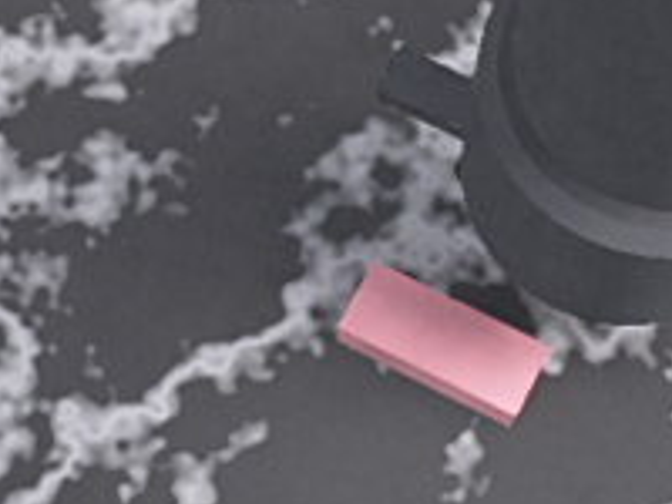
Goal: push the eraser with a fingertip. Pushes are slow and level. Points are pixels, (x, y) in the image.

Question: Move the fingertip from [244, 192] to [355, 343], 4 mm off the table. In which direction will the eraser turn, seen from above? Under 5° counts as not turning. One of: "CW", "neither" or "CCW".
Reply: CCW
